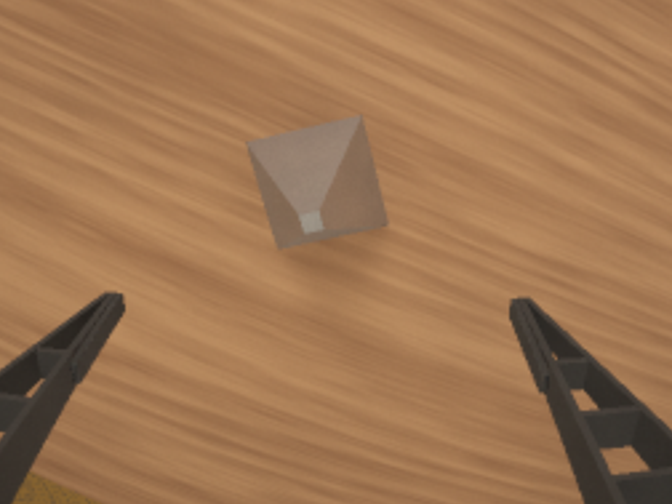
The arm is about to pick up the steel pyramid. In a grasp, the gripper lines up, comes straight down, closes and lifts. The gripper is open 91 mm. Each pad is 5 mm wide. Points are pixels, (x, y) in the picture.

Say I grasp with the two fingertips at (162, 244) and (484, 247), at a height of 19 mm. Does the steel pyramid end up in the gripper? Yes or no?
No
